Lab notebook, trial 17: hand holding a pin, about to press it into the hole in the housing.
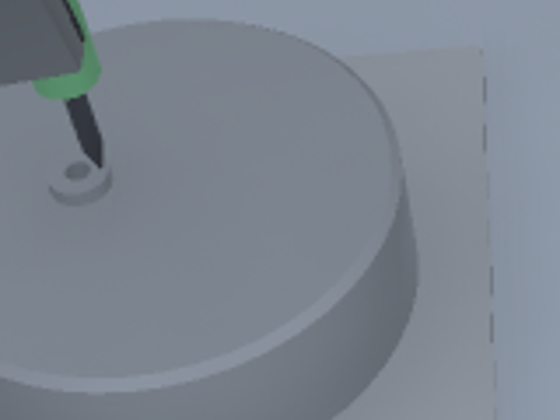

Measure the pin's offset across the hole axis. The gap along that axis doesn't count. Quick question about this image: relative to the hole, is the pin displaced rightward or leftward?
It's displaced rightward.
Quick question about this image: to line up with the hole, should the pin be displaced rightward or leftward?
It should be displaced leftward.
